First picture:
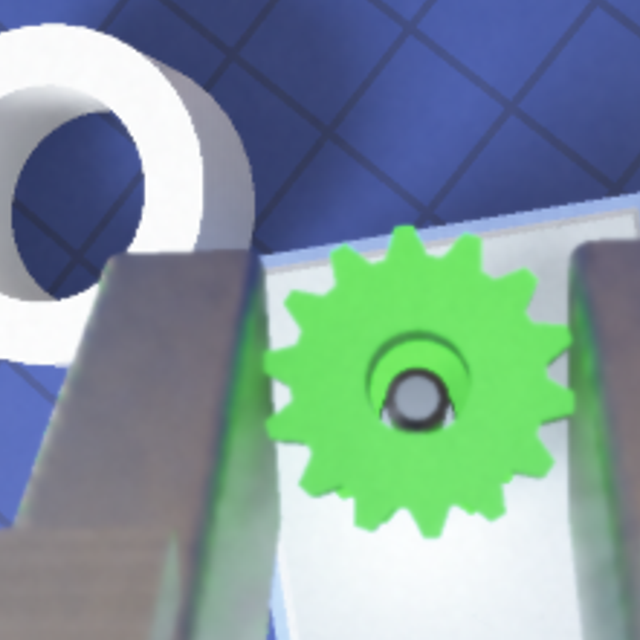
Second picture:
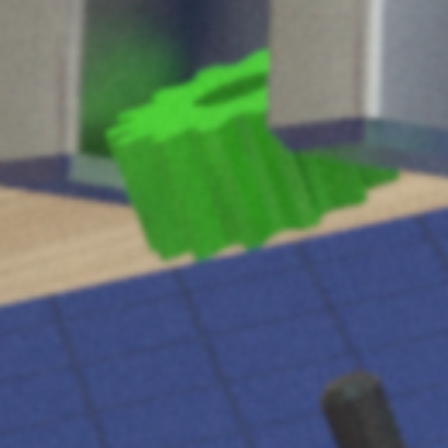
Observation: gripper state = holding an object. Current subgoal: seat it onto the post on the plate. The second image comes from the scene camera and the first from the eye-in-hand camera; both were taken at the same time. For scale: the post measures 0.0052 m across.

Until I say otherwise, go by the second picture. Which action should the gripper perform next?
It's lined up and straight, so guide it straight on.
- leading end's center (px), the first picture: (420, 391)
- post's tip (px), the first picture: (417, 397)
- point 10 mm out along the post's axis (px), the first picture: (416, 390)
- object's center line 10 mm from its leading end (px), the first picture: (417, 382)
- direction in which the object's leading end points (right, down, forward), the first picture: [0.09, 0.08, 0.99]
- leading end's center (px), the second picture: (279, 205)
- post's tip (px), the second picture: (345, 379)
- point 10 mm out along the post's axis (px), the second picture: (302, 266)
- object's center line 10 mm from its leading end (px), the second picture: (237, 90)
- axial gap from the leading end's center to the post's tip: 0.0152 m
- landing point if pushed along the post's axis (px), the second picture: (346, 378)
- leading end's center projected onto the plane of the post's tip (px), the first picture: (420, 402)
